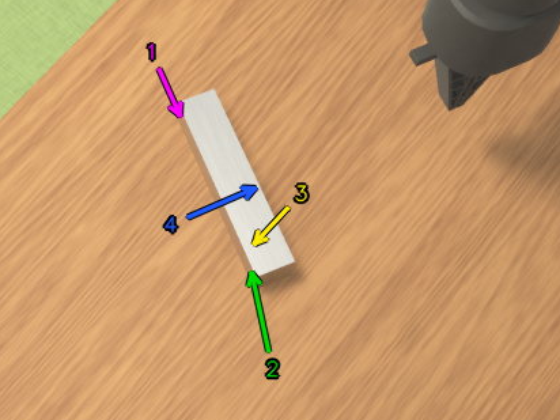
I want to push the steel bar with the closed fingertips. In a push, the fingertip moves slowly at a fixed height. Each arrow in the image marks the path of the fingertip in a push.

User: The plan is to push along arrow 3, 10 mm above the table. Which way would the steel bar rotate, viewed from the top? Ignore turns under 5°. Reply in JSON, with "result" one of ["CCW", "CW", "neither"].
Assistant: {"result": "CW"}
